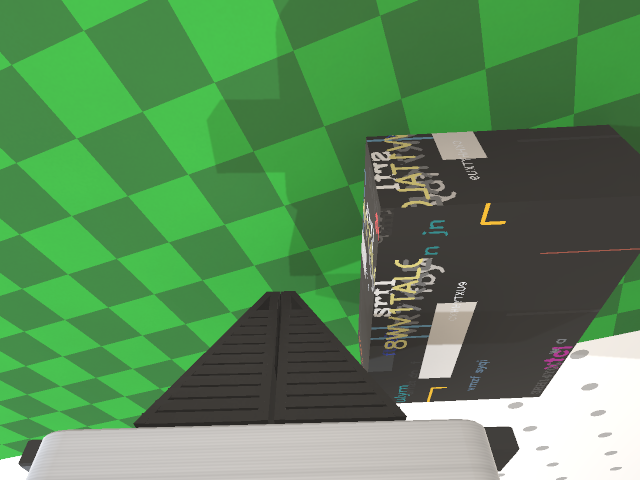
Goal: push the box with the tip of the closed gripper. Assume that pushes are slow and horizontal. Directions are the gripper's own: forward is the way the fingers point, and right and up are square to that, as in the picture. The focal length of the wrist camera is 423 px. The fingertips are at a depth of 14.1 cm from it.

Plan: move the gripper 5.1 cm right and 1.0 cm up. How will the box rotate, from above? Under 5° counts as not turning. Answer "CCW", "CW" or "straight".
straight

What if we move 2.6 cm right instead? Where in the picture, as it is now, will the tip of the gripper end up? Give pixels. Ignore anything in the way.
[358, 300]

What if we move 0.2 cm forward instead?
[282, 297]
